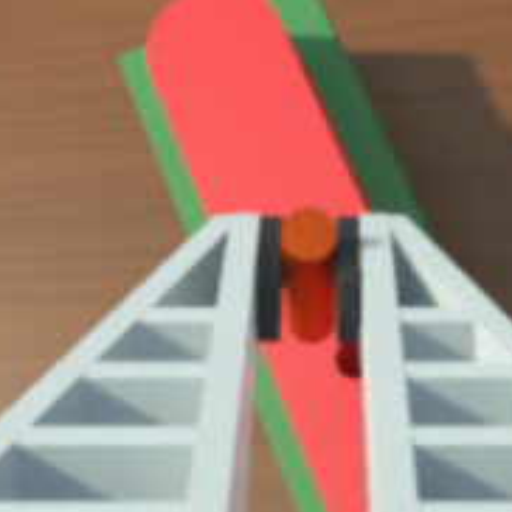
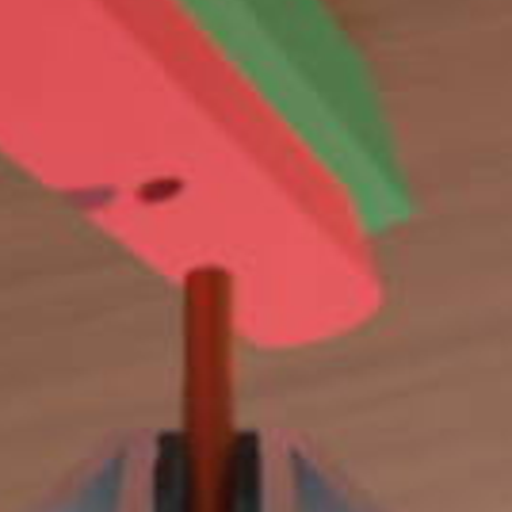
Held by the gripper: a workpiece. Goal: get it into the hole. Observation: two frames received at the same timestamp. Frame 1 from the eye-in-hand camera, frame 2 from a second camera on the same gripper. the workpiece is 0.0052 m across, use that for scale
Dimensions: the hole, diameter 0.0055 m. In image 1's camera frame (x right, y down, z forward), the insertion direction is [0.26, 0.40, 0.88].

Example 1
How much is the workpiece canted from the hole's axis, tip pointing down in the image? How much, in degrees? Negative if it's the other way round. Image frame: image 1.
-7
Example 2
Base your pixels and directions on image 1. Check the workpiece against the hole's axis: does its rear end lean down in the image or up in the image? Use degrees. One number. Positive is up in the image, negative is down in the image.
-7
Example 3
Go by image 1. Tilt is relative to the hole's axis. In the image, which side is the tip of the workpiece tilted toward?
Left
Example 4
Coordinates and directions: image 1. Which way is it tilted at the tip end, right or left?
left
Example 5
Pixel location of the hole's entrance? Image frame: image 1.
[357, 357]
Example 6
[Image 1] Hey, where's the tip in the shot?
[311, 320]
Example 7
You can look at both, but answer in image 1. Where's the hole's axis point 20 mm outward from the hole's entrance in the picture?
[310, 291]
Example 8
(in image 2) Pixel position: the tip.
[209, 279]
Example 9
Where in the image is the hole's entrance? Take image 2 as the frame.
[158, 190]
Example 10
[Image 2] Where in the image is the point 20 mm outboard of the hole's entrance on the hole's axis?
[209, 365]
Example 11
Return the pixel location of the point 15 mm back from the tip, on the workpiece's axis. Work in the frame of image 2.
[208, 409]
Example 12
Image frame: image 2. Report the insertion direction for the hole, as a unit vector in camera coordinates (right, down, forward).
[-0.26, -0.92, 0.31]
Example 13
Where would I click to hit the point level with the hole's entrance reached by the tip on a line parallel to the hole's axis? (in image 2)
[182, 187]
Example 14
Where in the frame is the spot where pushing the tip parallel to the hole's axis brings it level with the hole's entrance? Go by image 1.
[336, 354]
